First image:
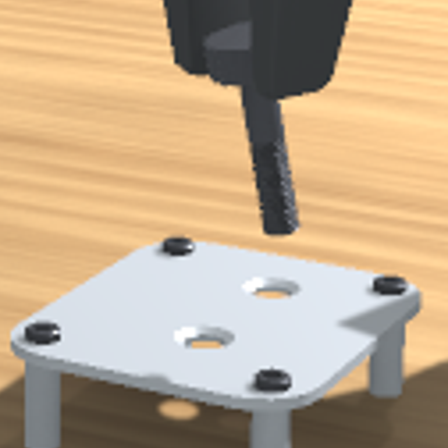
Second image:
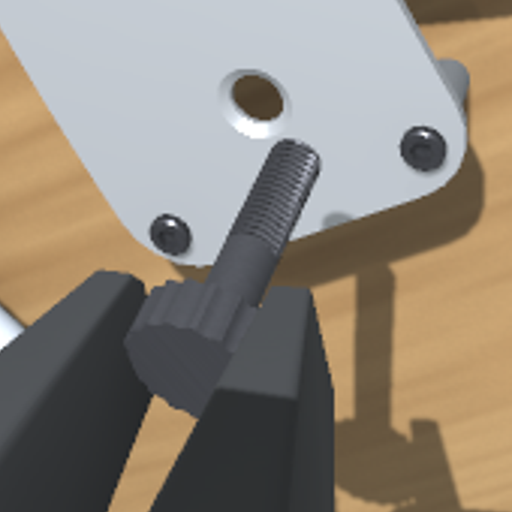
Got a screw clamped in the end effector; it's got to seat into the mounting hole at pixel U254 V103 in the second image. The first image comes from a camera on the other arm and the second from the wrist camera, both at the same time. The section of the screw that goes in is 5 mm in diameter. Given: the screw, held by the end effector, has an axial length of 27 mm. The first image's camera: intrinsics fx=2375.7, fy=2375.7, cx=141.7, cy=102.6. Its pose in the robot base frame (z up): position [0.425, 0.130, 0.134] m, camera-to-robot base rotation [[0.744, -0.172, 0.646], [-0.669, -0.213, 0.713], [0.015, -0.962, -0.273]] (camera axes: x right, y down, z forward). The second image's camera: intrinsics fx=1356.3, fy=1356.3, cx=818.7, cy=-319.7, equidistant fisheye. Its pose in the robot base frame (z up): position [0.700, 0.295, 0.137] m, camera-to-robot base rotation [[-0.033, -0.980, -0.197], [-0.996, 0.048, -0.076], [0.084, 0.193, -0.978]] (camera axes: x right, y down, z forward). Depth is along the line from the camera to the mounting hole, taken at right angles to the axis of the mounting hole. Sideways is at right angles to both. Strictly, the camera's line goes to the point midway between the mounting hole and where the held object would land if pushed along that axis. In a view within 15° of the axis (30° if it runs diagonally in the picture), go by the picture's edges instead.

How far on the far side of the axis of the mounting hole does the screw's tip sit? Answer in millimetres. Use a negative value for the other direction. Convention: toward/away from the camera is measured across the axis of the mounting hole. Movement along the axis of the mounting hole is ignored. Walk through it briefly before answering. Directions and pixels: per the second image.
The second image: tip at [297, 157], mounting hole at [254, 103]
The first image: tip at [281, 229], mounting hole at [204, 337]
Let g be the gap along the axis, d the offset away from the second image's camera, and s the offset to the right in the second image
s ≈ 6.2 mm
In the second image it looks 2.2 mm out along the axis: 0.57 g + 0.82 d - 0.03 s = 2.2
In the first image it looks 14.3 mm out along the axis: 0.93 g - 0.05 d - 0.36 s = 14.3
Solving: g = 17.3 mm, d = -9.1 mm
So: -9.1
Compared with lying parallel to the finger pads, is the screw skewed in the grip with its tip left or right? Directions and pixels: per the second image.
Right
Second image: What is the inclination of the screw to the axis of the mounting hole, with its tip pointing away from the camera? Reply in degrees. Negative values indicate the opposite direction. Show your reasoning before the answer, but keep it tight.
Tip at [297, 157]
20 mm back along its center line: [223, 312]
If it were straight, that would be at [234, 284]
The difference has a component of 33.5 px farther from the camera
At about 8.84 px/mm, that's 33.5 / 8.84 = 3.8 mm
Its back end leans asin(3.8 / 20) = 11° that way, so its tip points closer to the camera
So: -11
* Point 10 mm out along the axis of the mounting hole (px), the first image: [206, 267]
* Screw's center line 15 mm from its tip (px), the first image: [264, 123]
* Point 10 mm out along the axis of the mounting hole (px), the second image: [226, 151]
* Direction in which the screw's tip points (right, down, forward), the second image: [0.01, -0.35, 0.93]
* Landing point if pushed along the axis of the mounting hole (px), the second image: [340, 72]
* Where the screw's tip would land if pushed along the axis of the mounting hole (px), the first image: [277, 352]
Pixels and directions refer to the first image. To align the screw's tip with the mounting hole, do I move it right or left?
Left
